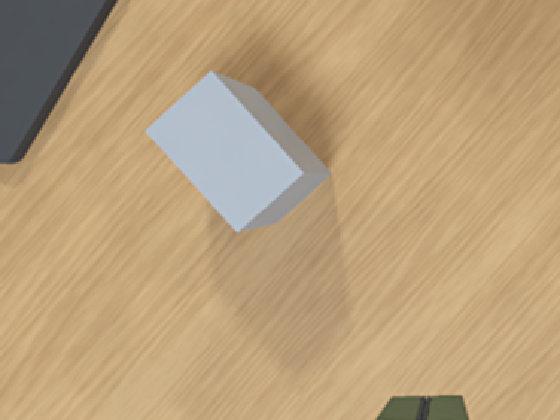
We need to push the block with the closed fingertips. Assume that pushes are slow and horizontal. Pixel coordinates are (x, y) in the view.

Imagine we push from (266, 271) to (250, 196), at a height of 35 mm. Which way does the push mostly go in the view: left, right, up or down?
up

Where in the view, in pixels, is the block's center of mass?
(247, 154)

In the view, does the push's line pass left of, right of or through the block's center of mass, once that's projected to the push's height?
Through it

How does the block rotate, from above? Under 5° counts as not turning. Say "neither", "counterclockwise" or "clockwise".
neither
